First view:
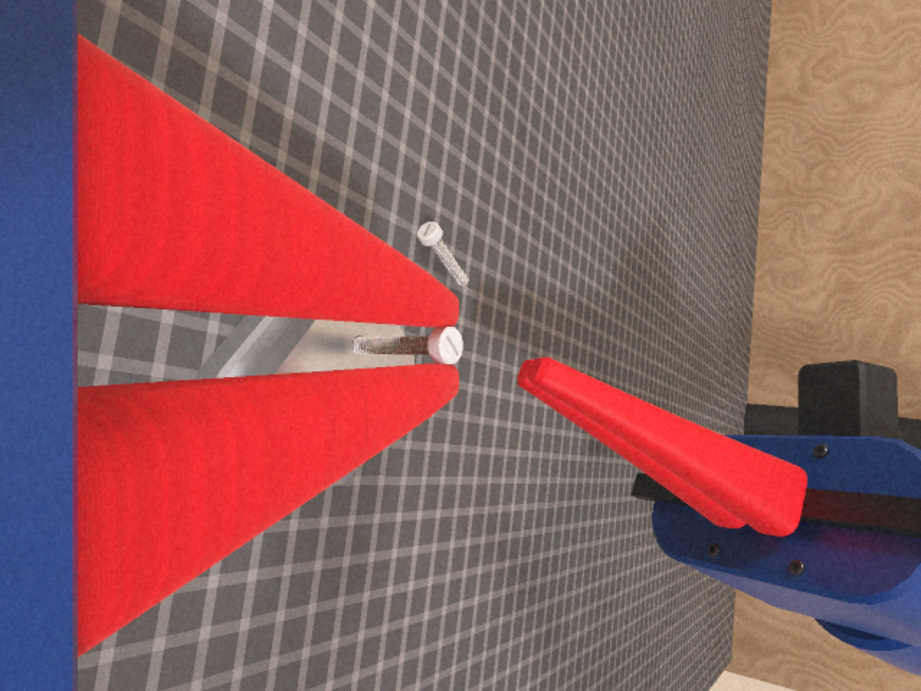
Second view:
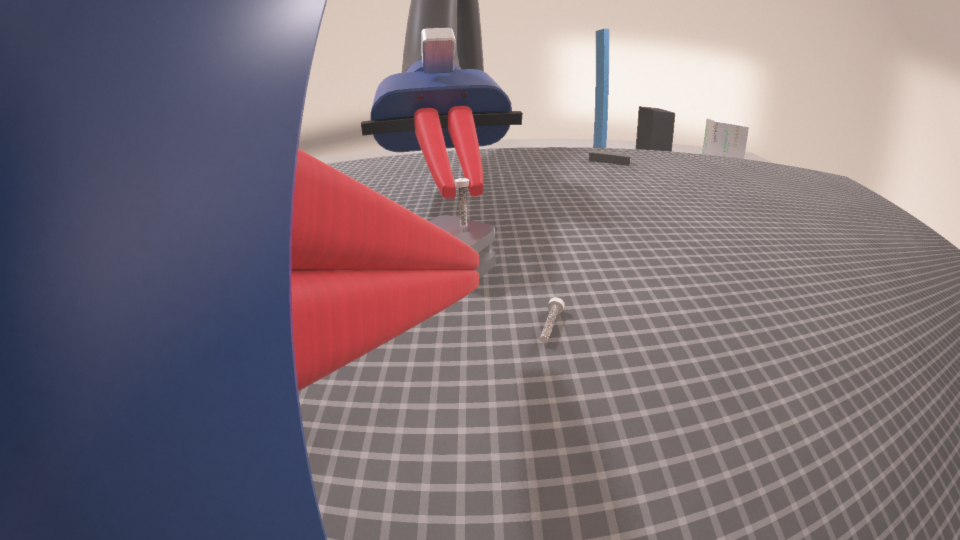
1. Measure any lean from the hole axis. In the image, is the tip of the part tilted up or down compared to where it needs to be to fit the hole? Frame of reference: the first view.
down
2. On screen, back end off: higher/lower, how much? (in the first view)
Higher, 2°
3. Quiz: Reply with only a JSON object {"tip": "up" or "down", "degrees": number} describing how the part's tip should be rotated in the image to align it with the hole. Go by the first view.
{"tip": "up", "degrees": 2}
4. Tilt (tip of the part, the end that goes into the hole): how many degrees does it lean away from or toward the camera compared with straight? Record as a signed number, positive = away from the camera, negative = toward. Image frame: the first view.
5°
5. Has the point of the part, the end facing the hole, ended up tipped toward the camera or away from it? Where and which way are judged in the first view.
Away from it
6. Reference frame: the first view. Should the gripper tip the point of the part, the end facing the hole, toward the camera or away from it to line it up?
Toward the camera
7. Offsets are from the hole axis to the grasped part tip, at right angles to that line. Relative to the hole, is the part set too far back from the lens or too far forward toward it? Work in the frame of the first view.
Too far forward toward the lens, 2.2 mm.
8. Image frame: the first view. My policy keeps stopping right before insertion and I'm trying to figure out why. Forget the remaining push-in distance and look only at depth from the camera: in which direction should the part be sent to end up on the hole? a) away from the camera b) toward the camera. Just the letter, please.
a
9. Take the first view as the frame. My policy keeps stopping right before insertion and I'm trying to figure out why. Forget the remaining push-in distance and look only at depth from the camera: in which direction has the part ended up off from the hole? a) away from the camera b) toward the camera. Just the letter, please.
b
